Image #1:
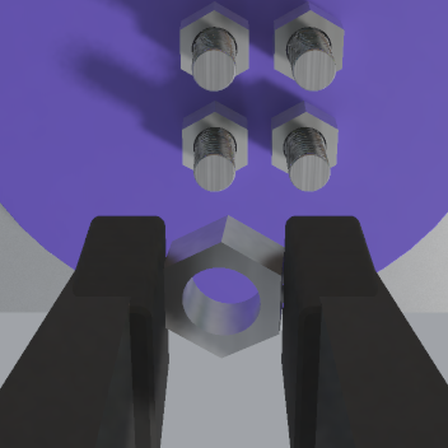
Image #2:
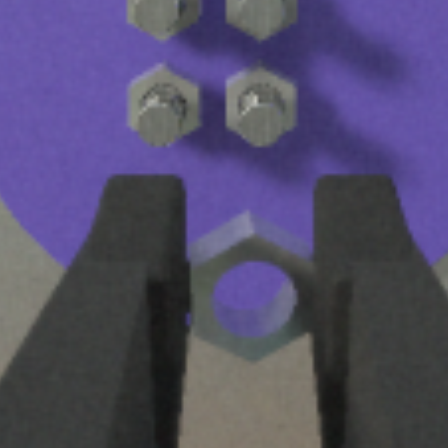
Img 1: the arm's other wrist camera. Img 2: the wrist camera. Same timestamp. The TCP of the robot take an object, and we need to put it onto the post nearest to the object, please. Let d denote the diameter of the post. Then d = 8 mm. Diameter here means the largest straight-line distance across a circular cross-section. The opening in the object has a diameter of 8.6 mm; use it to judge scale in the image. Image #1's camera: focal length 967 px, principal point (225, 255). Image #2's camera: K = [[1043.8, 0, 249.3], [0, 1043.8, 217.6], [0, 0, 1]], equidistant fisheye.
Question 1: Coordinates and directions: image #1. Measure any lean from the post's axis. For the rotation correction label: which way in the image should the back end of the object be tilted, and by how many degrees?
Right, 6°
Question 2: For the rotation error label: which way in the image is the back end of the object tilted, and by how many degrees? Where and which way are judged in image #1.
Left, 6°
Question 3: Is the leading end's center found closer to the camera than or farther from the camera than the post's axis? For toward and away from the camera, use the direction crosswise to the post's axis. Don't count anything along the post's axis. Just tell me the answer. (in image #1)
farther
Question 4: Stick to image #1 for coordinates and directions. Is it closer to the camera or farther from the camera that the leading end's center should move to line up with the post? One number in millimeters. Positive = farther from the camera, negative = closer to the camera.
-2.1
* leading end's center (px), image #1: (228, 271)
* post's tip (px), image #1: (213, 70)
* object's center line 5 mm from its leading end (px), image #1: (223, 293)
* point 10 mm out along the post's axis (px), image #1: (213, 89)
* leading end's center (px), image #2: (246, 273)
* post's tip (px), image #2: (261, 125)
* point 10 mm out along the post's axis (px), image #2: (262, 141)
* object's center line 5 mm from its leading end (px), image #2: (251, 293)
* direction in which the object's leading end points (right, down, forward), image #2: [-0.11, -0.35, 0.93]
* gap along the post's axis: 68.1 mm
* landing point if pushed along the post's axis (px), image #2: (247, 113)
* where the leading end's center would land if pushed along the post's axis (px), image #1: (227, 82)
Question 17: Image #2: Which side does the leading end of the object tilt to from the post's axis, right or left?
left
